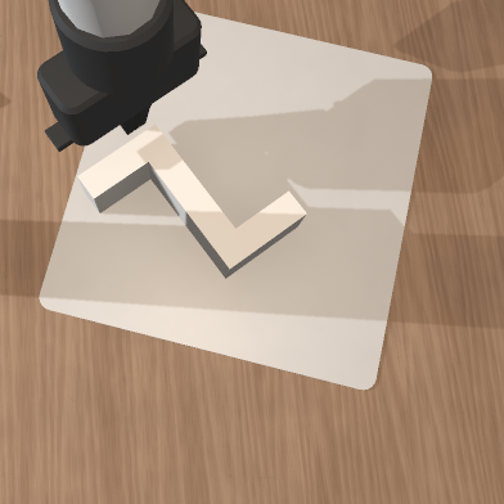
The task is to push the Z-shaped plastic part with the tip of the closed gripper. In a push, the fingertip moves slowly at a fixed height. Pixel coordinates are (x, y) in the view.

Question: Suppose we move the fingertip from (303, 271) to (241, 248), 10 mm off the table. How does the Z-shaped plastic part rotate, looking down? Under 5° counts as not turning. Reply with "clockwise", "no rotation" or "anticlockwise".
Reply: no rotation
